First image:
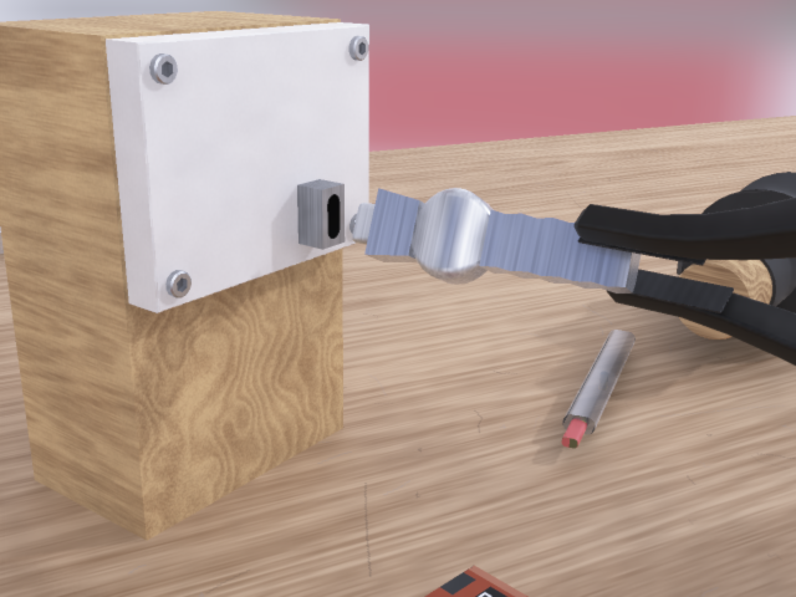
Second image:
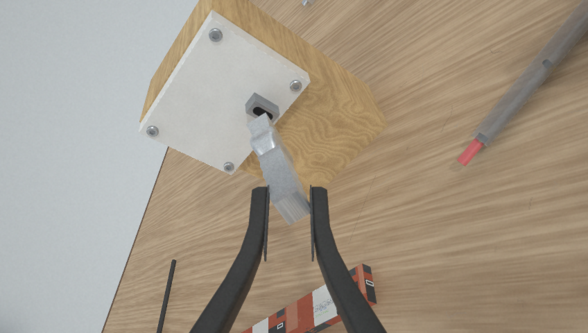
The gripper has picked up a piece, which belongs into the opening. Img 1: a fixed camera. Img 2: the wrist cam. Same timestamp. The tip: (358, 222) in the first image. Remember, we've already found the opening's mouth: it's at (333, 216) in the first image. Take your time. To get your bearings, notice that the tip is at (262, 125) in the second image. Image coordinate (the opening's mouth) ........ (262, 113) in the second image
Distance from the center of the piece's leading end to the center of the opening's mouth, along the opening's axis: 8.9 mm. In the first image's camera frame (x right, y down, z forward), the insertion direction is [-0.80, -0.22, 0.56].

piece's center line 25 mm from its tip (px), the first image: (453, 236)
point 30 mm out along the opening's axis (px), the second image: (267, 150)
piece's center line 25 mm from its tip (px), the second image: (271, 150)
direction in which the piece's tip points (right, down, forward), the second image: [-0.23, -0.52, 0.82]
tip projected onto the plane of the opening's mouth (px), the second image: (261, 115)
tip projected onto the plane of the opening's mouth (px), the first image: (330, 216)
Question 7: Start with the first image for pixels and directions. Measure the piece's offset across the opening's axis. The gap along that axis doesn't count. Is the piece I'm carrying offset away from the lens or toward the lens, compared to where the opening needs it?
It's offset toward the lens.
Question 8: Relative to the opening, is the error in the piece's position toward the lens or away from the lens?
Toward the lens
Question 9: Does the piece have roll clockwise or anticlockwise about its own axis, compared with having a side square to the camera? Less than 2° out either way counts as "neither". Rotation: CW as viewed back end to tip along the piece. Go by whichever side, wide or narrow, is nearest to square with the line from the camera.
clockwise
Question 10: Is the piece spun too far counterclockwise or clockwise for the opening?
Clockwise
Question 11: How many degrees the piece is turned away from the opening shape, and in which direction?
25° clockwise
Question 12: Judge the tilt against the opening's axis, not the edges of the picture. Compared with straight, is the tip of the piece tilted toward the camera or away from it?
The tip is tilted 10° toward the camera.
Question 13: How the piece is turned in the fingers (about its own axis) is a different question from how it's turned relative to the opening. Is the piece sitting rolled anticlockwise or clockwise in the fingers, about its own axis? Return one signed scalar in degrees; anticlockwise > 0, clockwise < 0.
+28
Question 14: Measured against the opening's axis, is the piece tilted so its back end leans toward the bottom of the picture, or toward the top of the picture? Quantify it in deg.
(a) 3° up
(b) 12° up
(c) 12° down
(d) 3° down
a
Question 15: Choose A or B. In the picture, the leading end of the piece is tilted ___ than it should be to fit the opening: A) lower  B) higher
A
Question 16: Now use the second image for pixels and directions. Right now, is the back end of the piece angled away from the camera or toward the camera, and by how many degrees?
Toward the camera, 8 degrees
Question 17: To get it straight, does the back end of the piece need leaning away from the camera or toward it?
Away from the camera
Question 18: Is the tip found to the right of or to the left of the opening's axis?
left
